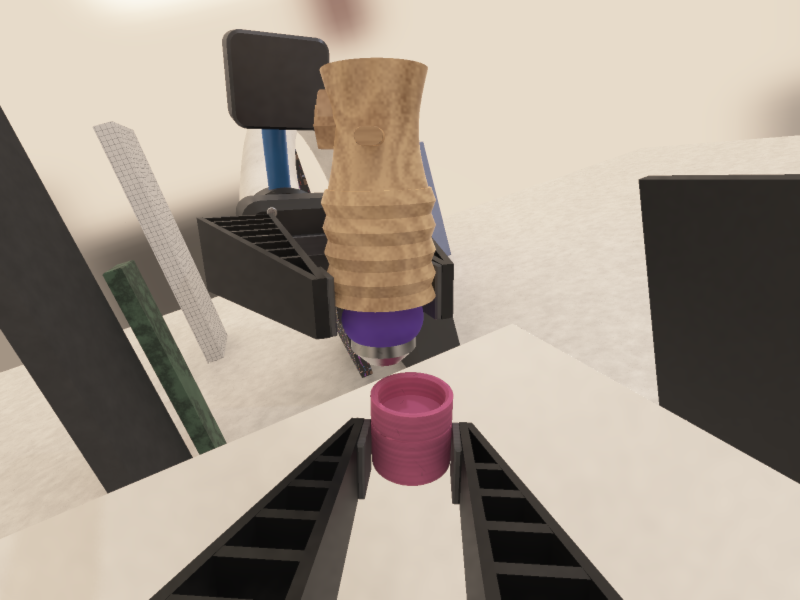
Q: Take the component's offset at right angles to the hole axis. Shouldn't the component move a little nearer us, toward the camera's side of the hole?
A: Yes
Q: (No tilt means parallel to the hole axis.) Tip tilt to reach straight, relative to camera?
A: 3° away from the camera.
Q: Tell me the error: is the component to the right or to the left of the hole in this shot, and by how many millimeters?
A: To the left, 8 millimeters
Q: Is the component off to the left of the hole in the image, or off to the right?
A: It's off to the left.
